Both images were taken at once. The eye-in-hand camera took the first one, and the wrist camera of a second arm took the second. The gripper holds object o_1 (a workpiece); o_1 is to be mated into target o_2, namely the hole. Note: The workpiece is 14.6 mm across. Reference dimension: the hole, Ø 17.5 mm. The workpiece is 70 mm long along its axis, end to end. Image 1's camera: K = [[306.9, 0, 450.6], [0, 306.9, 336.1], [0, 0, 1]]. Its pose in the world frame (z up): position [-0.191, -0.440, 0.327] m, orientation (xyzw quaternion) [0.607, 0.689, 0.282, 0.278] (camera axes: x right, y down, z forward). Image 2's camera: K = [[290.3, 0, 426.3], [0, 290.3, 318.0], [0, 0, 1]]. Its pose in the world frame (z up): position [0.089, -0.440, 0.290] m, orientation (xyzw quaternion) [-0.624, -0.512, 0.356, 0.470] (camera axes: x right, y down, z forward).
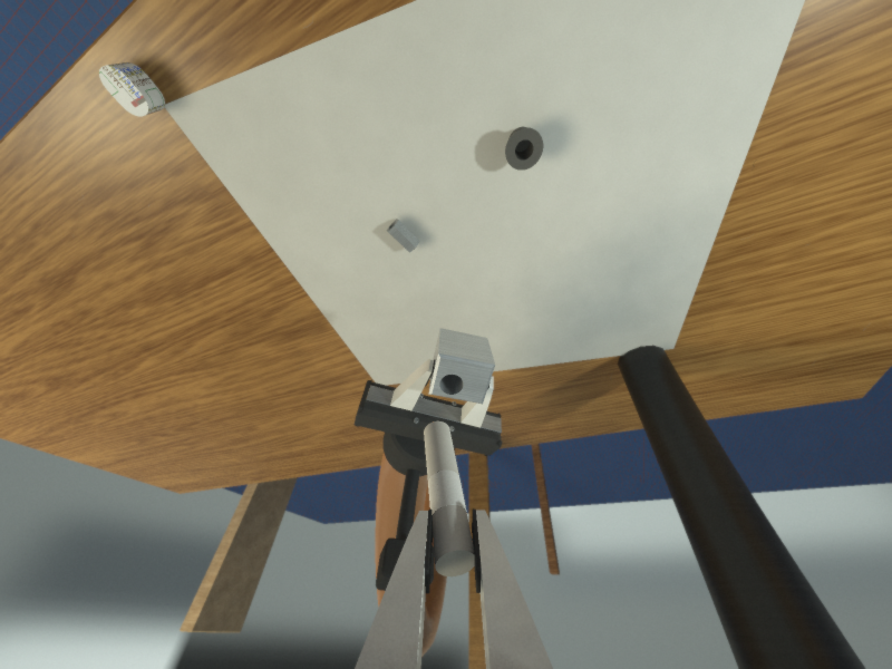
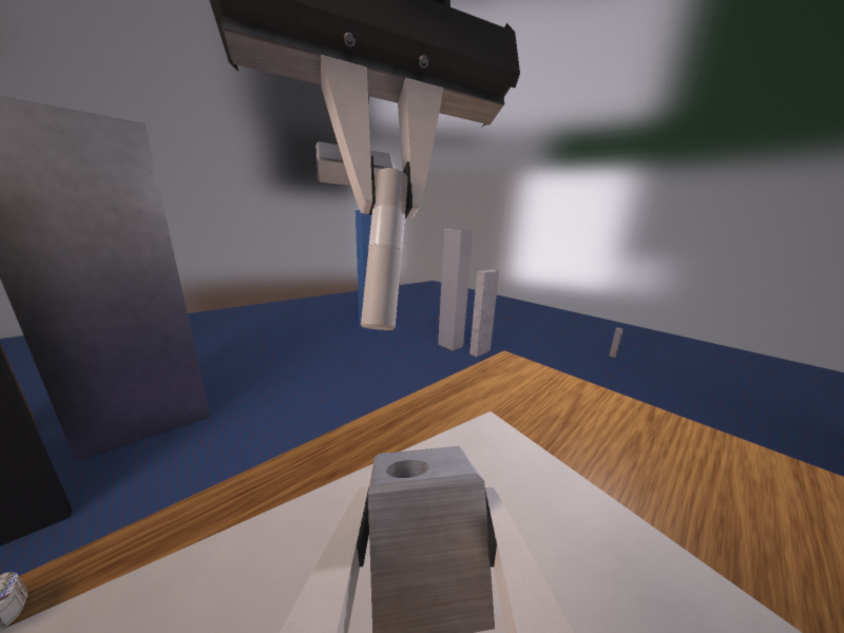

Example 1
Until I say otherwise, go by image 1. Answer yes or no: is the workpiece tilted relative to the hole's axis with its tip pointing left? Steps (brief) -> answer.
Tip at [436, 430]
50 mm back along its center line: [448, 511]
If it were straight, that would be at [432, 512]
The difference has a component of 16.2 px right
At about 2.43 px/mm, that's 16.2 / 2.43 = 6.7 mm
Its back end leans asin(6.7 / 50) = 8° that way, so its tip points left
Final answer: yes

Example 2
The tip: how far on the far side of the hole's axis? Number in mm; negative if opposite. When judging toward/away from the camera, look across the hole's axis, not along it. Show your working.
Image 1: tip at [436, 430], hole at [451, 384]
Image 2: tip at [377, 328], hole at [407, 468]
Let g be the gap along the axis, d the offset away from image 1's camera, and s the offset to the right in image 1
s ≈ -8.9 mm
In image 1 it looks 25.3 mm out along the axis: 0.53 g + 0.85 d + 0.03 s = 25.3
In image 2 it looks 54.6 mm out along the axis: 0.93 g - 0.35 d + 0.08 s = 54.6
Solving: g = 57.3 mm, d = -5.7 mm
Final answer: -5.7

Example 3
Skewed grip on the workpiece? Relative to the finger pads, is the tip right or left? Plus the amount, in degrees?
8° left

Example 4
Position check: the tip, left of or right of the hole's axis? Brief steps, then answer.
Tip at [436, 430], hole at [451, 384]
Gap along the axis ≈ 57.4 mm
Pushed straight in, it lands at [439, 378]
Its miss has a component of 12.1 px left
Scale that way ≈ 1.36 px/mm
Offset = 12.1 / 1.36 = 8.9 mm
Final answer: left
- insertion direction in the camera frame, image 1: [-0.01, -0.39, 0.92]
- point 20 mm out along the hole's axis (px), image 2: [405, 417]
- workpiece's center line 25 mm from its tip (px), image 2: [383, 272]
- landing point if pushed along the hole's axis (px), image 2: [383, 467]

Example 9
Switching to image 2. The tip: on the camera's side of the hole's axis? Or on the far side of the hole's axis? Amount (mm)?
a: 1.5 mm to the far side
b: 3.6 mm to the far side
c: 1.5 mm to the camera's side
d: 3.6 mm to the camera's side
b
